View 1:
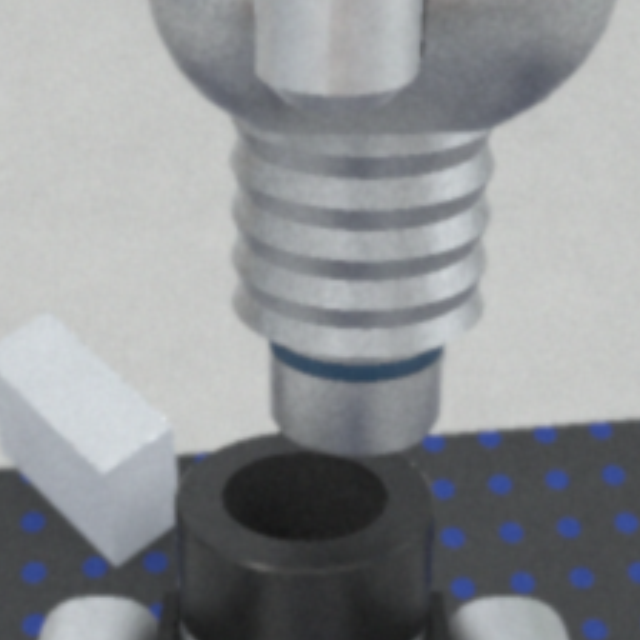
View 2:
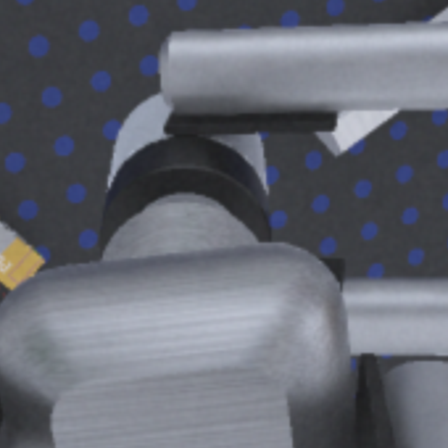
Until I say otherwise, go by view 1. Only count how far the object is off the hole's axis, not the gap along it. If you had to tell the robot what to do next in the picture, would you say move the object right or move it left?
I'd say move it left.
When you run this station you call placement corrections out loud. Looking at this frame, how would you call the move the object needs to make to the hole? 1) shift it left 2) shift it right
1
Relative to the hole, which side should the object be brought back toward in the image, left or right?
Left
